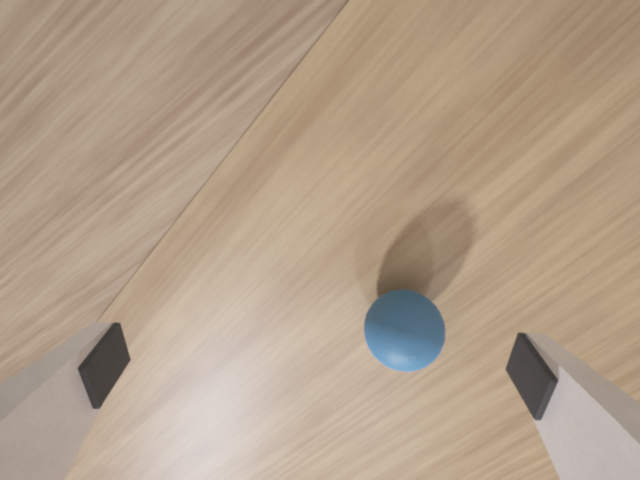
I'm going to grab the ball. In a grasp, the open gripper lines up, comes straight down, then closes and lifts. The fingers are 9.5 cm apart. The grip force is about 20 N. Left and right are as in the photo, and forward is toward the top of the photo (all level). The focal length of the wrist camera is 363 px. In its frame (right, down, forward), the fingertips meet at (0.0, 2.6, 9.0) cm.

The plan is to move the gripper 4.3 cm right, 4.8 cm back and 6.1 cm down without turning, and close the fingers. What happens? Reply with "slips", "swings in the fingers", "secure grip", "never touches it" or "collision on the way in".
secure grip

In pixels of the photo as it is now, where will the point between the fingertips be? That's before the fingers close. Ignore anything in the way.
(415, 331)

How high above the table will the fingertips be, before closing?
1.9 cm

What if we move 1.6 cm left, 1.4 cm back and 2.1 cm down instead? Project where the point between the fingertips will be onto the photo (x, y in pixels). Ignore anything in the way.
(269, 333)

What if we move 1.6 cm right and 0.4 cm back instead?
(380, 356)

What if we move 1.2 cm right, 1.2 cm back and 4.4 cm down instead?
(353, 287)

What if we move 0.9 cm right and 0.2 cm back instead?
(352, 352)

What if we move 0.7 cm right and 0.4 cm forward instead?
(347, 332)
